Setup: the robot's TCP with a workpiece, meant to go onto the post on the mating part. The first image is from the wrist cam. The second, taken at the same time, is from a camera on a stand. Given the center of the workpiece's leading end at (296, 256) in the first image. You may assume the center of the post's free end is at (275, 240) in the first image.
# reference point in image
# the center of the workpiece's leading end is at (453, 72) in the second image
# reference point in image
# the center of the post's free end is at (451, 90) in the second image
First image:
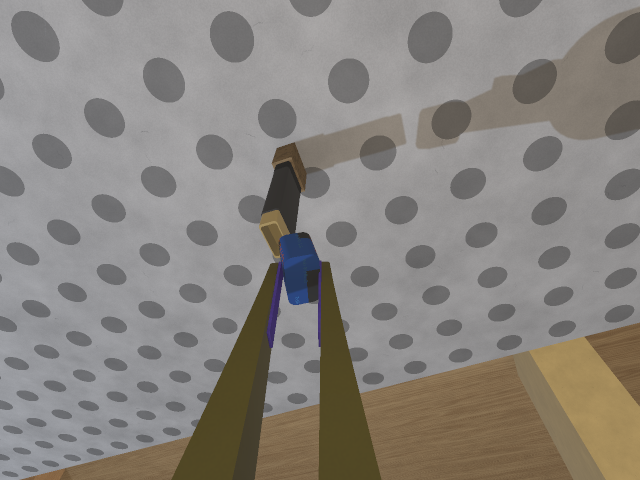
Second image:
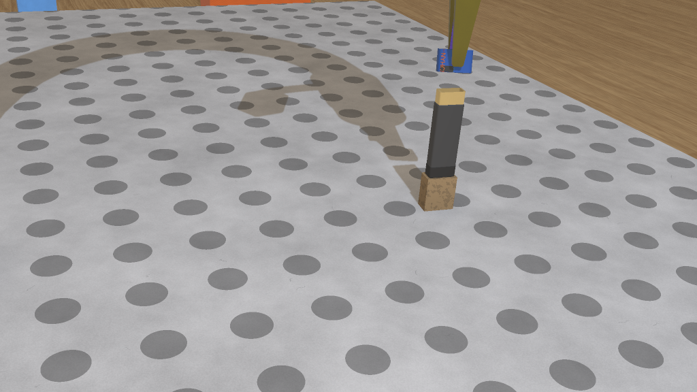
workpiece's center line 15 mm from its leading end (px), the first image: (302, 279)
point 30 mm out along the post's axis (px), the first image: (266, 286)
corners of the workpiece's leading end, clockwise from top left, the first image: (277, 235), (310, 230), (313, 275), (283, 281)
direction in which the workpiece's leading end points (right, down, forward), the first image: [-0.23, -0.54, 0.81]
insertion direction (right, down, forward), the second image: [-0.06, 0.89, 0.45]
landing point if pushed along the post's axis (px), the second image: (451, 85)
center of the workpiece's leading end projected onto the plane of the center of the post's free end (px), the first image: (297, 243)
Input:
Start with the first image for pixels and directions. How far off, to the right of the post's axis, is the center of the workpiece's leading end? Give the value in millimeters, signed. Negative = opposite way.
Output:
10.0
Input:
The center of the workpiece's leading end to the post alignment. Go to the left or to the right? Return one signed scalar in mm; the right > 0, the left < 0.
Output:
-10.0
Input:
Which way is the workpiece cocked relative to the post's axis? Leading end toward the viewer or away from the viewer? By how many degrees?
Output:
away, 4°
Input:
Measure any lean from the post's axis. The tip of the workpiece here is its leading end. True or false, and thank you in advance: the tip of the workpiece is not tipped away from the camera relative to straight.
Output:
False
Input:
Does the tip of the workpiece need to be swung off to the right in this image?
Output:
Yes.
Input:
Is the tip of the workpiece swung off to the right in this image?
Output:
No.
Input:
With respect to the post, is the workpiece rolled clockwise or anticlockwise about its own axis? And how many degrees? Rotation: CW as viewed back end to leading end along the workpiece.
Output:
clockwise, 16°
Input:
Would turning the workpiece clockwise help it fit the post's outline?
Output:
No.
